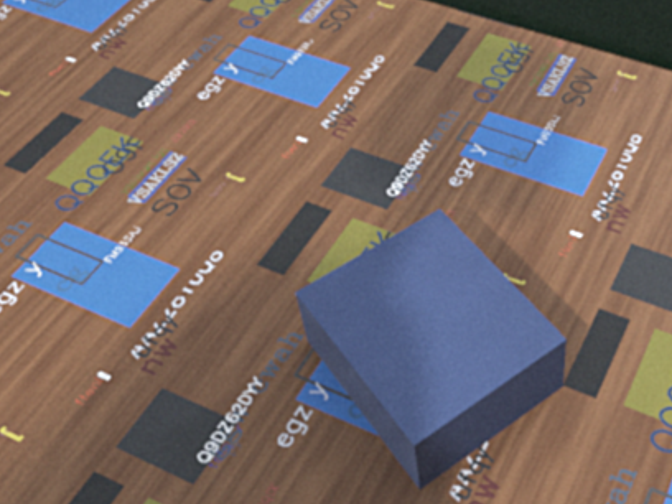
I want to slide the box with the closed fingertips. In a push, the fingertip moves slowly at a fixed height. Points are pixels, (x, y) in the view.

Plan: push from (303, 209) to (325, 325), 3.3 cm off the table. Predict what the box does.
It slides, and turns counterclockwise by about 20° (seen from above).
